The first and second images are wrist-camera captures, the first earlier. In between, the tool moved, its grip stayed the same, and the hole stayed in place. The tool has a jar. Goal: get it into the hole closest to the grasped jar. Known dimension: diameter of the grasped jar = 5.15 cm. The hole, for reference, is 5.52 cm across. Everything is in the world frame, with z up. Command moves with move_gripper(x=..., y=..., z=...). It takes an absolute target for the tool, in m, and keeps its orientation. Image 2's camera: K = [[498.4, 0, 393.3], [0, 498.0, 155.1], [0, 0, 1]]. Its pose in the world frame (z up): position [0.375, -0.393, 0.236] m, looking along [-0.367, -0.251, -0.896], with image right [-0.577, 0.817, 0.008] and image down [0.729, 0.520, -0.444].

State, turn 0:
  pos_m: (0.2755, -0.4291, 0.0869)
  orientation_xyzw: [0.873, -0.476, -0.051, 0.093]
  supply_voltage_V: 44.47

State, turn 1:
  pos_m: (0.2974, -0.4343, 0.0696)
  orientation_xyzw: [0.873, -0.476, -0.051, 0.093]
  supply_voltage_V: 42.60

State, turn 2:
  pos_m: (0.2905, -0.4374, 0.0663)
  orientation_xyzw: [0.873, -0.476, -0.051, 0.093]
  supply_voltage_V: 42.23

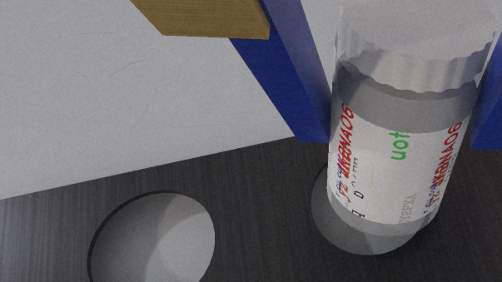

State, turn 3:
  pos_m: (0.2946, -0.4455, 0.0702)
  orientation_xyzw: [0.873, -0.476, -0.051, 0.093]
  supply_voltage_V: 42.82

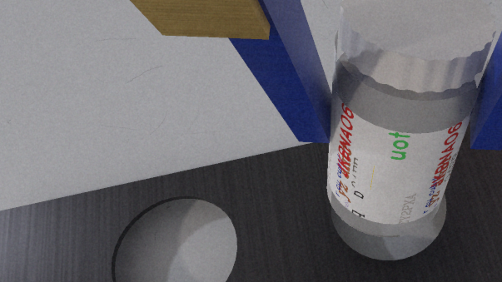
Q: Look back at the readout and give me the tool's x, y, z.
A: (0.2946, -0.4455, 0.0702)
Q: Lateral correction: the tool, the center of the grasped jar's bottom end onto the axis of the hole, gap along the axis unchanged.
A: move_gripper(x=0.2945, y=-0.4431, z=0.0702)
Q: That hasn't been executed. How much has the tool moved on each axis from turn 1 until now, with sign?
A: (-0.0028, -0.0112, 0.0006)
